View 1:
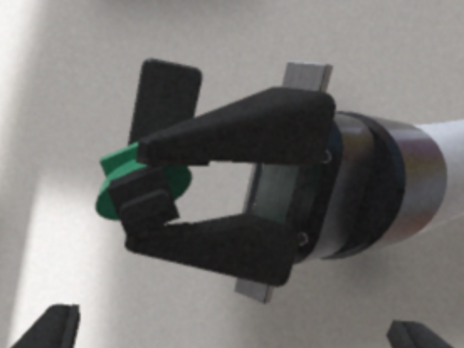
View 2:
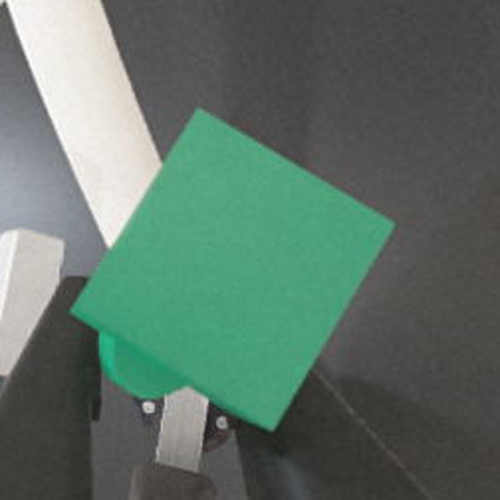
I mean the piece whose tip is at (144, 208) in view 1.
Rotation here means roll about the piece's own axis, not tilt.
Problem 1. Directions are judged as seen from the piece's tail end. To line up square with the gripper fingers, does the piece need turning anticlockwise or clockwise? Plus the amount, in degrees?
29 deg anticlockwise
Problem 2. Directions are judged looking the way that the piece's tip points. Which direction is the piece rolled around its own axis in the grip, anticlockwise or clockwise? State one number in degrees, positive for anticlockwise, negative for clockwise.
-29
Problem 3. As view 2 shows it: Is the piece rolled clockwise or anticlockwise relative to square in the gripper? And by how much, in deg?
29 deg clockwise
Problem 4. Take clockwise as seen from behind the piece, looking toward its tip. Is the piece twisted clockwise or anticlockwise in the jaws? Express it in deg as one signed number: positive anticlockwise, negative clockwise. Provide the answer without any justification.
-29
